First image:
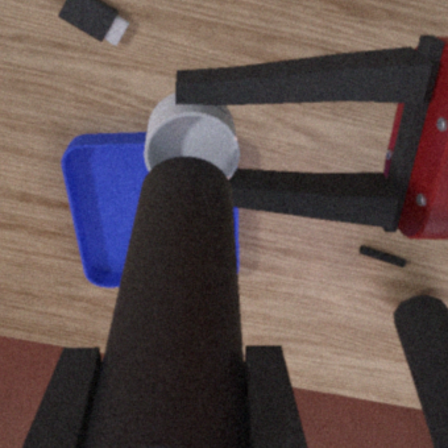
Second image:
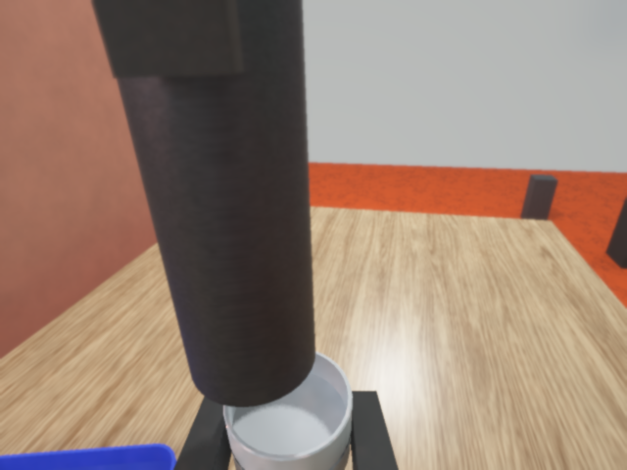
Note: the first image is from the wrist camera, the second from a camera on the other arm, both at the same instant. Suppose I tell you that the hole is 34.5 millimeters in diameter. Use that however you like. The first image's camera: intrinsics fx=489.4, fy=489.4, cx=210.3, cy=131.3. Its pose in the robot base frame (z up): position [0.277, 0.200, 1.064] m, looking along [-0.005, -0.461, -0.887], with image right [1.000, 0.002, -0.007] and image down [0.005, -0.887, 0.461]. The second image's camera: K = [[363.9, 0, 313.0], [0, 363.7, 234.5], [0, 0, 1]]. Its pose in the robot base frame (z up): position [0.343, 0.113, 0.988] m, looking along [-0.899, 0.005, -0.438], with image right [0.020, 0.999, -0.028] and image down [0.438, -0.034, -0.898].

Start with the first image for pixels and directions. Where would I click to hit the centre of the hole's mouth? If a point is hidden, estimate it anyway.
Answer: (192, 155)
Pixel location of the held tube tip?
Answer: (186, 195)
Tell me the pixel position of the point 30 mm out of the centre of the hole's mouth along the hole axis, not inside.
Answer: (193, 200)
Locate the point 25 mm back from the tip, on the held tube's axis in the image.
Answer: (183, 240)
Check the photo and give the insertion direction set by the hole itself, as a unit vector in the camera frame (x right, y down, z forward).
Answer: [-0.05, -0.46, 0.89]
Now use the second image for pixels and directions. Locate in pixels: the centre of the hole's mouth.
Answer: (288, 394)
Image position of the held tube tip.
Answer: (254, 353)
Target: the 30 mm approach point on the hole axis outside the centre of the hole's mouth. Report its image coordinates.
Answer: (281, 314)
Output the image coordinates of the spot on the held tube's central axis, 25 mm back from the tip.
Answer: (243, 277)
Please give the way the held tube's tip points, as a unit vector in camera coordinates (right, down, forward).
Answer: [0.03, 0.89, 0.45]
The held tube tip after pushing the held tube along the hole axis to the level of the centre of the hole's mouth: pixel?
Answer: (259, 388)
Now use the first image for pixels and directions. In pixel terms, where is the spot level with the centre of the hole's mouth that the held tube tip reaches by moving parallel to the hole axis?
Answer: (186, 175)
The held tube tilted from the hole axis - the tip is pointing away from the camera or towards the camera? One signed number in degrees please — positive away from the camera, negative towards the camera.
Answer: -1
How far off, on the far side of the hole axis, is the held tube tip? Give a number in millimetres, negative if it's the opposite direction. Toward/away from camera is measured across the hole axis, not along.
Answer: 8.7
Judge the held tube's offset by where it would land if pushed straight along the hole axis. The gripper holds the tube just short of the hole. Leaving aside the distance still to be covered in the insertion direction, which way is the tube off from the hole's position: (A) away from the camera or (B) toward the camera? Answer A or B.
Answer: A
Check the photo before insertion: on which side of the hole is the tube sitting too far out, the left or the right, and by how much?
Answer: The left, 2.3 mm
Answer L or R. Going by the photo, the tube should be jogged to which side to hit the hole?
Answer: R
